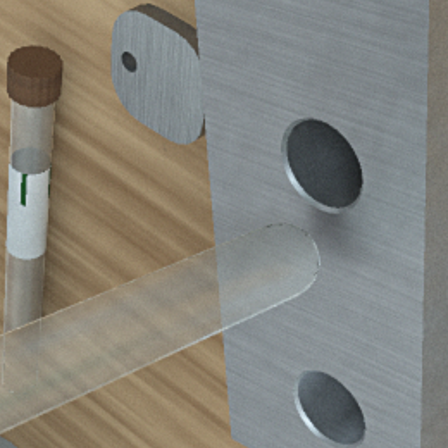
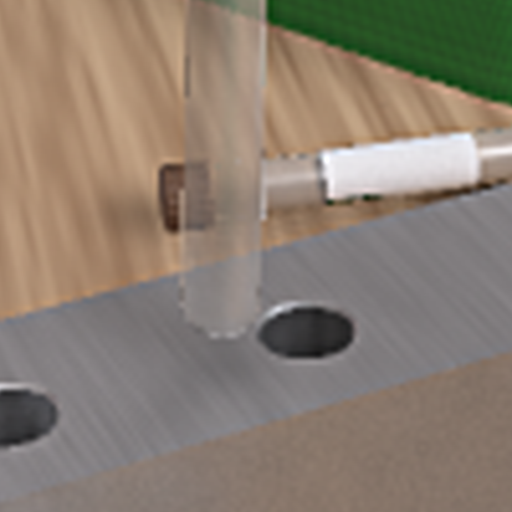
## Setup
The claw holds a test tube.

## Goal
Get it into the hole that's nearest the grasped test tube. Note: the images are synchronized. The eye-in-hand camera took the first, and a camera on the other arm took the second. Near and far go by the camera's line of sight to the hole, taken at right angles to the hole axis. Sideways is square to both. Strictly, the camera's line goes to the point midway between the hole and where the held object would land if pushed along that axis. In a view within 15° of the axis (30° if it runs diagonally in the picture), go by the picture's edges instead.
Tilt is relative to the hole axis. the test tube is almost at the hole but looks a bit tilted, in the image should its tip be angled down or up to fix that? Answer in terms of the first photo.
its tip should be angled up.
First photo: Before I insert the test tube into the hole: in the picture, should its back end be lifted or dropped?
Dropped
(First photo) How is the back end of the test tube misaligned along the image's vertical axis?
Tilted up
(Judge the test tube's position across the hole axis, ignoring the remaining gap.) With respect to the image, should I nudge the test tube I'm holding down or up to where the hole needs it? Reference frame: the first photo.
up
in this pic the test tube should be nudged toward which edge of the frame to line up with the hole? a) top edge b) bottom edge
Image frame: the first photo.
a
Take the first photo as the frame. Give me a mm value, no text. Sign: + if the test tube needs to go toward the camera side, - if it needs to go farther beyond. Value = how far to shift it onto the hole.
7.3
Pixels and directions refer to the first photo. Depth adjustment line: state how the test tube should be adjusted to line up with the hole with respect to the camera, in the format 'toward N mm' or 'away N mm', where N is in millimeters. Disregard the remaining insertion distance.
toward 7.3 mm
